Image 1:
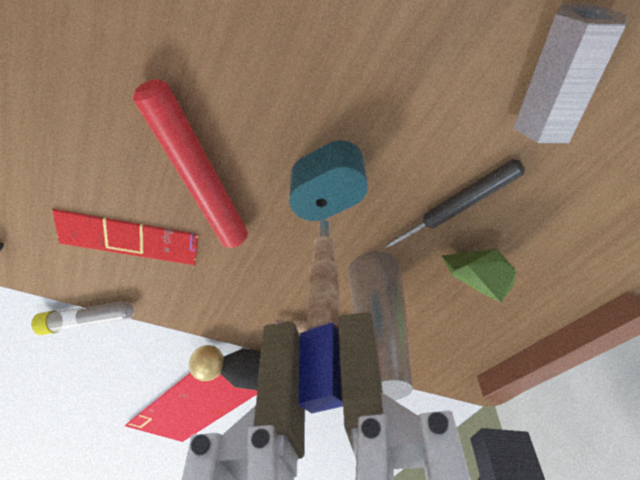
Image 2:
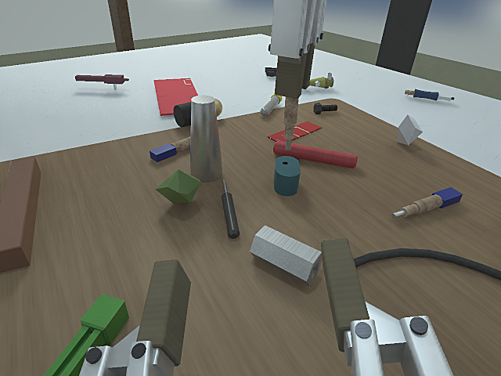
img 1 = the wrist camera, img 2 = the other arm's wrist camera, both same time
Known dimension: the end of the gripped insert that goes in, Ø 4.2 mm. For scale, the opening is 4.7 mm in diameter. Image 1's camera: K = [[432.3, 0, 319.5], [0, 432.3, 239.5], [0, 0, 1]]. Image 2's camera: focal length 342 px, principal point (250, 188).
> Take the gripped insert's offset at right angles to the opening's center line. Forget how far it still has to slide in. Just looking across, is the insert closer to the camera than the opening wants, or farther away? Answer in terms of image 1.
closer
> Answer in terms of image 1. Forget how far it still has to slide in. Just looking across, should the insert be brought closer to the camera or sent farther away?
farther away
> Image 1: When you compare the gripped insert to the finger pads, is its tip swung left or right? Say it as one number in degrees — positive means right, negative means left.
2.2
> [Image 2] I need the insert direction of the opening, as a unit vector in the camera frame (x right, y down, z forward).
[-0.03, 0.82, 0.57]
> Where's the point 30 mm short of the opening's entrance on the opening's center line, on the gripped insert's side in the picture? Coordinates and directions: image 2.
(288, 130)
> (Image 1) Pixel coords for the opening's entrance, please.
(321, 202)
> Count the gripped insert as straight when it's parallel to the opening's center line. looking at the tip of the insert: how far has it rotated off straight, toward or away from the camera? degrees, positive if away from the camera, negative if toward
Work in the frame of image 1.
-2.6°
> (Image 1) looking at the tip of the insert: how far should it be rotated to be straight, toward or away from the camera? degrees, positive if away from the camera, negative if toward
+2.6°
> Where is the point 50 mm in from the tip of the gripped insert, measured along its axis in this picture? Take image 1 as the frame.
(322, 340)
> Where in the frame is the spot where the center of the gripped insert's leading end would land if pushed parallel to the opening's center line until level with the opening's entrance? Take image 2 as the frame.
(286, 164)
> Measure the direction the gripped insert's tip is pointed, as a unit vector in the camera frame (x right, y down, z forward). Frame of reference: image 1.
[0.02, -0.73, 0.69]
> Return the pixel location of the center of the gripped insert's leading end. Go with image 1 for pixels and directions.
(324, 223)
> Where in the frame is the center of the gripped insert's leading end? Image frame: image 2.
(288, 149)
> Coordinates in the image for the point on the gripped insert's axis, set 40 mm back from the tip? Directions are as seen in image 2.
(291, 100)
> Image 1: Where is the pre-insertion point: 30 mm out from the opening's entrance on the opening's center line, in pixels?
(322, 256)
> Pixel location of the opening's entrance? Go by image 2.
(285, 163)
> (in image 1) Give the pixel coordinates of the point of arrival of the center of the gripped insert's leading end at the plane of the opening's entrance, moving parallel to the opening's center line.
(323, 199)
